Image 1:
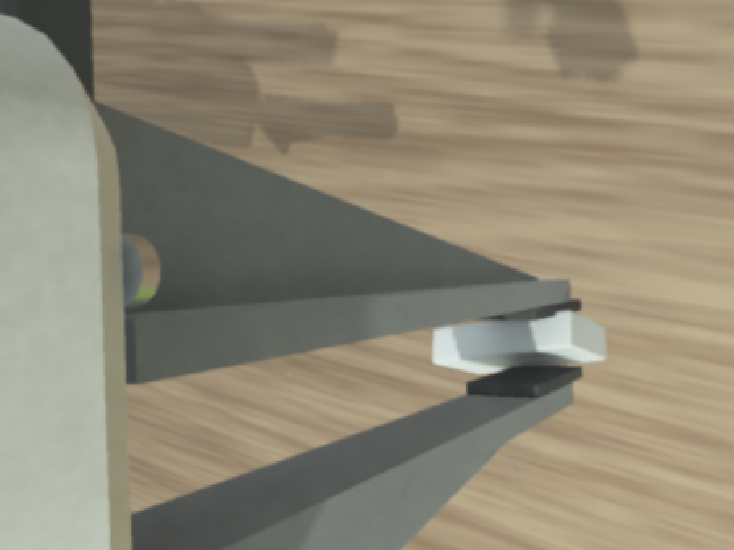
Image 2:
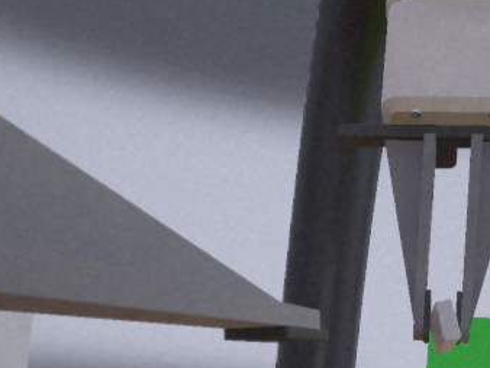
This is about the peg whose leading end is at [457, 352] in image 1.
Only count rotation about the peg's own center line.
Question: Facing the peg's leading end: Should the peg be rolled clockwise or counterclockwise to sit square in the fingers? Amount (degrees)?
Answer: clockwise, 17 degrees

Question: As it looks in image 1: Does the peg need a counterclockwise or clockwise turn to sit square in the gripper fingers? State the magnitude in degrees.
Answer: counterclockwise, 17 degrees
